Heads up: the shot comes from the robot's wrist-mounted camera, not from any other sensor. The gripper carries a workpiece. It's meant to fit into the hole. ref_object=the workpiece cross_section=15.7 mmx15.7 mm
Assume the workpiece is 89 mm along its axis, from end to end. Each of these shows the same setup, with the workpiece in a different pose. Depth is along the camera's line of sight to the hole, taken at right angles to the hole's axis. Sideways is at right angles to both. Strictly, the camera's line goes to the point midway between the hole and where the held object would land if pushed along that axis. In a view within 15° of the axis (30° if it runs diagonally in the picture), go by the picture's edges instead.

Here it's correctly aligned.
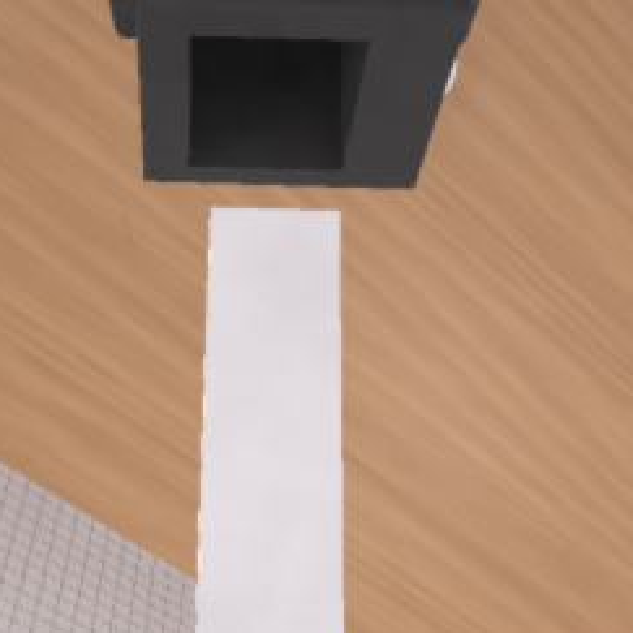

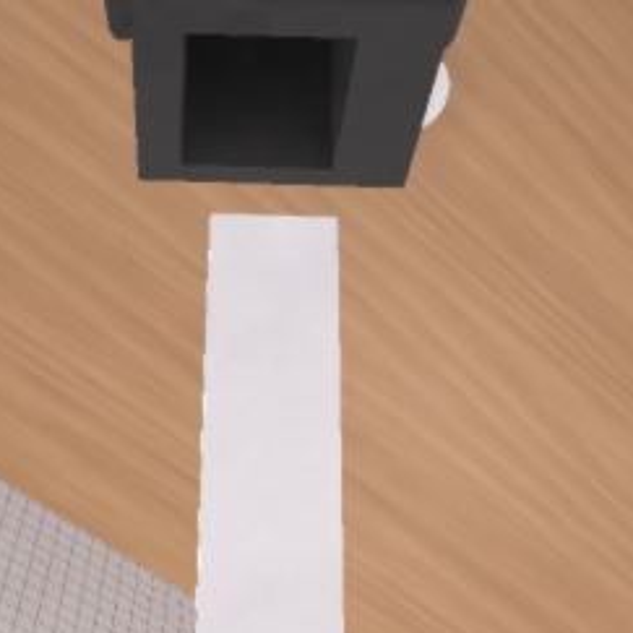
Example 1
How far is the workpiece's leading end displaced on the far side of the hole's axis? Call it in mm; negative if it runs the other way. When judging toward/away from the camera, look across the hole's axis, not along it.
0.2
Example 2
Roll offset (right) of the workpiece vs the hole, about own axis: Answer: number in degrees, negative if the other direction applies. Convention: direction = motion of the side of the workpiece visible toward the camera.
0
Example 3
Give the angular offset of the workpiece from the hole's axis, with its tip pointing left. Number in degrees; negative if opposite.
0
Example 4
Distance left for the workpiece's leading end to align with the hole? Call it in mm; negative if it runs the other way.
1.0
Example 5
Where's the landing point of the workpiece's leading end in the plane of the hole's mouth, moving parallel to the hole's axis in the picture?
(270, 107)

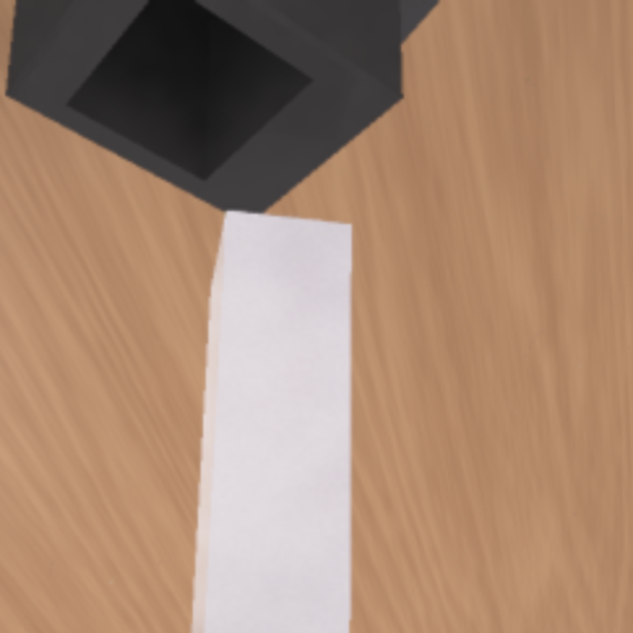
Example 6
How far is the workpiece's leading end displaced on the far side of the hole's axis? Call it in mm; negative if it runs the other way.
9.9
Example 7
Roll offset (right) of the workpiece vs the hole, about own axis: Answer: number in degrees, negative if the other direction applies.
-30
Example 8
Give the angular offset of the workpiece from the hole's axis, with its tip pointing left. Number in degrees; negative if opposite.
-1
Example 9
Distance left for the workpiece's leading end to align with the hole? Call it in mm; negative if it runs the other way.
12.2
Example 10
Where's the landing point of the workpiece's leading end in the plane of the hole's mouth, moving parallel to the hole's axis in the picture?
(278, 150)

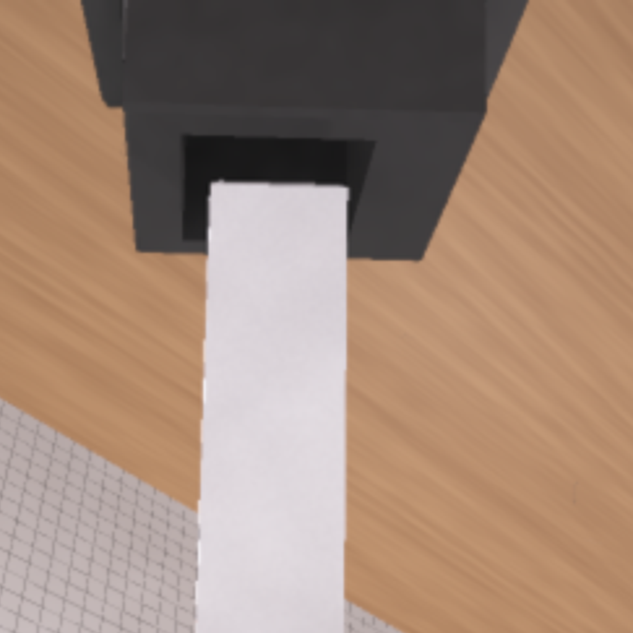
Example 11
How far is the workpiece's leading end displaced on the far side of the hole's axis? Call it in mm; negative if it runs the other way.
-3.1
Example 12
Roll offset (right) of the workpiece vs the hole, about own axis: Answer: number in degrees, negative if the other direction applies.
0
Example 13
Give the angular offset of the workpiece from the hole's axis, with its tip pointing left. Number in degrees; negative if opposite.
0
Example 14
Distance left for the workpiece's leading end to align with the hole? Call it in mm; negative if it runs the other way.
0.4
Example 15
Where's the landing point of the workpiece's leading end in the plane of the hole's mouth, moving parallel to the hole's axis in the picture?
(274, 180)

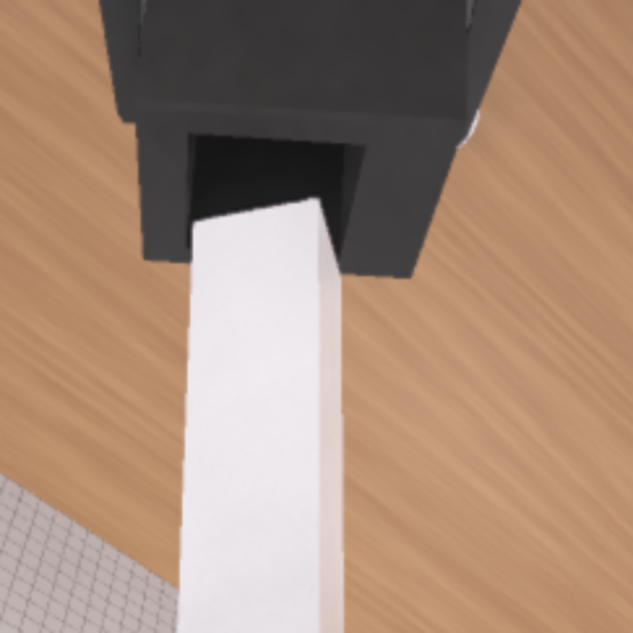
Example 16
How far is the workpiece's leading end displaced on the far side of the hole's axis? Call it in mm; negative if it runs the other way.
-4.3
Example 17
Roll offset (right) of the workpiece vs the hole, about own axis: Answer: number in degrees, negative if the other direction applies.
-18
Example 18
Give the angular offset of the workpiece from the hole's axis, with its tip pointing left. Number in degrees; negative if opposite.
3
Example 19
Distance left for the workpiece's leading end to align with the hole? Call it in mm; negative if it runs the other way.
0.5
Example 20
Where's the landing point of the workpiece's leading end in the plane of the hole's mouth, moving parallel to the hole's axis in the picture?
(274, 178)

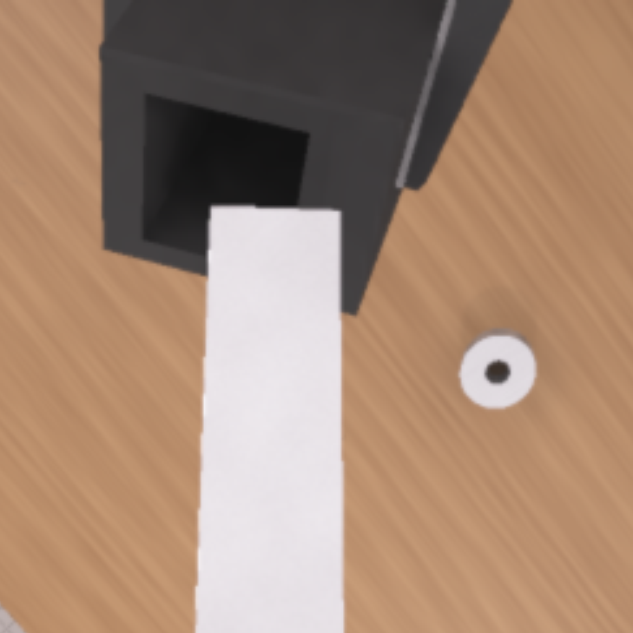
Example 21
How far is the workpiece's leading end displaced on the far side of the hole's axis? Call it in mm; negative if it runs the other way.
-6.0
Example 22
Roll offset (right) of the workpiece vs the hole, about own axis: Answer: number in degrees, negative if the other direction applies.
0
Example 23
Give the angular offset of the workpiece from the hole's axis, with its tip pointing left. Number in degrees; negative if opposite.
21
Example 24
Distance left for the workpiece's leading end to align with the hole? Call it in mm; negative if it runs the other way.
9.2
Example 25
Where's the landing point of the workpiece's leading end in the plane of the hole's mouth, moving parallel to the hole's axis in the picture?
(295, 189)

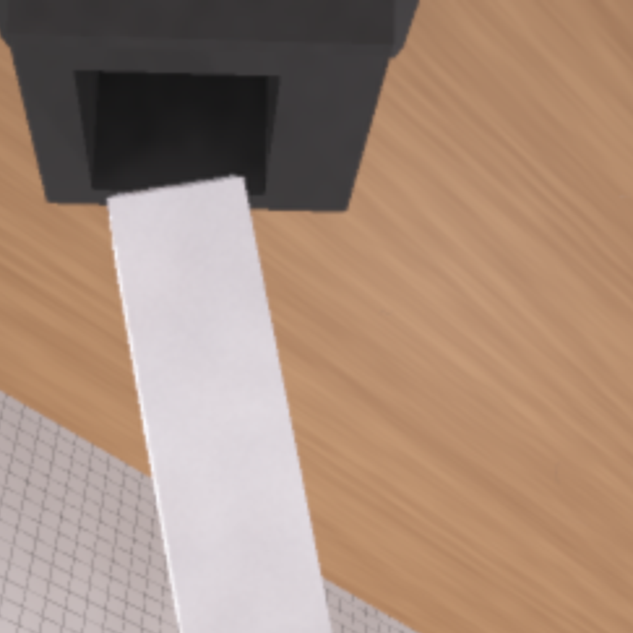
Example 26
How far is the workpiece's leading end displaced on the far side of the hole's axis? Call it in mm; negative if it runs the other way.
2.9
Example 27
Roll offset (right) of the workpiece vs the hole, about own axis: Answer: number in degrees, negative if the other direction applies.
0
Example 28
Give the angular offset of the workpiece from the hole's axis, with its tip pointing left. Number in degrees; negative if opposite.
12
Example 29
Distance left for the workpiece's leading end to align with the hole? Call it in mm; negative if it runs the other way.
0.0
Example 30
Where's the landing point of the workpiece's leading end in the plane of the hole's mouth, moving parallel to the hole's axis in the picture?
(177, 153)

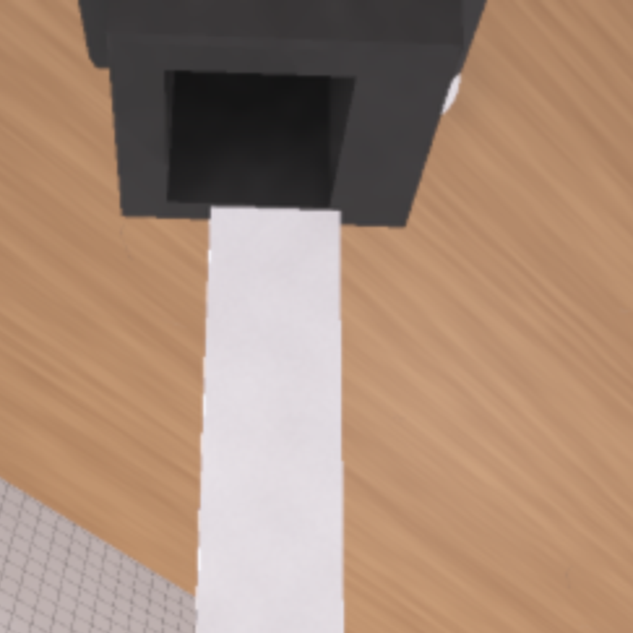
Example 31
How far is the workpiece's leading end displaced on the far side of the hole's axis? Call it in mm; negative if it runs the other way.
4.8
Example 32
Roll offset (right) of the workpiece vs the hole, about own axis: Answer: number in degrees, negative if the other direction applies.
0
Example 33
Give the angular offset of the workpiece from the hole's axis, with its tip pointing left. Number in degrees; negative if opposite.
1
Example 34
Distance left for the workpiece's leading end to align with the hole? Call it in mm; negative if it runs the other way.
2.4
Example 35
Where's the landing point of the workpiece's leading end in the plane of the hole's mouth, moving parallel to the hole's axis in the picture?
(271, 171)
